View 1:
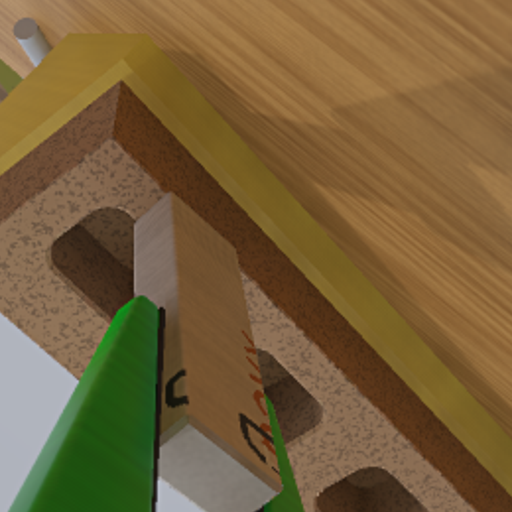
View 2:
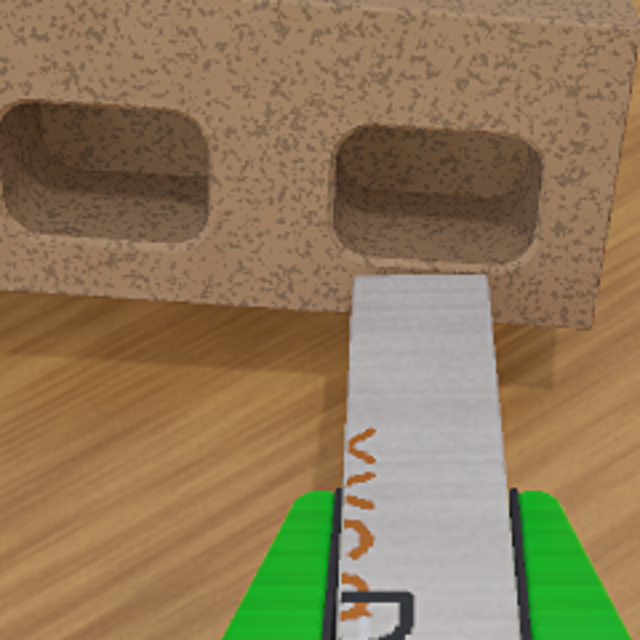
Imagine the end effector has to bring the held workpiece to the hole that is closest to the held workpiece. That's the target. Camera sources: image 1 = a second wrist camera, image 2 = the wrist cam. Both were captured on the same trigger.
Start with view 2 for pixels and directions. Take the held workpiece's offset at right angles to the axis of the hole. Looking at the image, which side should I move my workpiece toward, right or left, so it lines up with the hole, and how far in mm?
Right, 2 mm
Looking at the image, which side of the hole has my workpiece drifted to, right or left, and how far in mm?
Left, 2 mm
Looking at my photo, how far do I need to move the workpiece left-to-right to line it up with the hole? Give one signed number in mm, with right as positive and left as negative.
+2 mm
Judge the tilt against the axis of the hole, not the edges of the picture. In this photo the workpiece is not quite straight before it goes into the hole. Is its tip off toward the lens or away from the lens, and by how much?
Toward the lens, 5°
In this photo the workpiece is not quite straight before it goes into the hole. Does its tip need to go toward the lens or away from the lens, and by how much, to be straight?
Away from the lens, 5°
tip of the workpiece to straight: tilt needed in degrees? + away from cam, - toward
+5°
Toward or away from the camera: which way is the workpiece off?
Away from the camera
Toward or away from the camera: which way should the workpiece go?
Toward the camera
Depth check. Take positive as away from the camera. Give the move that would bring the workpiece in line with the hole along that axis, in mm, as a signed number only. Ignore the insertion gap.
-12
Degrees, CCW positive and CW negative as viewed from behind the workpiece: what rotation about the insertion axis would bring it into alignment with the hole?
-4°
